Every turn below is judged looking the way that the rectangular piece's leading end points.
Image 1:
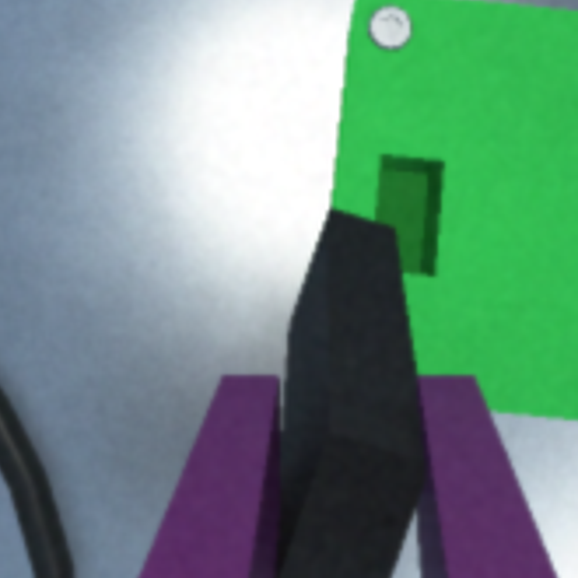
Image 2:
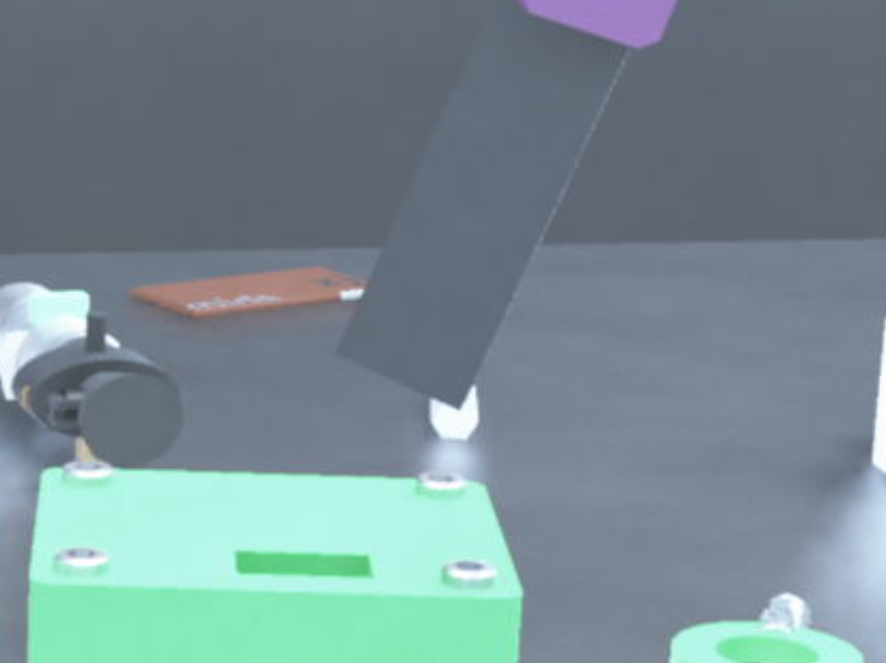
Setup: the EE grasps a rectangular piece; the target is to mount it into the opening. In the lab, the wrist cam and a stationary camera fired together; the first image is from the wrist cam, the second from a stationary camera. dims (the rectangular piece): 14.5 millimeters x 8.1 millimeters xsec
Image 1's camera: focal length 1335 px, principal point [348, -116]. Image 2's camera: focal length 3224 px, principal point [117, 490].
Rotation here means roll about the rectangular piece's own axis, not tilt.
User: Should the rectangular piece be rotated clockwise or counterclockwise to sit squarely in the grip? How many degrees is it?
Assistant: counterclockwise, 18 degrees

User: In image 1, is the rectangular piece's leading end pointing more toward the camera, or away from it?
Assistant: away
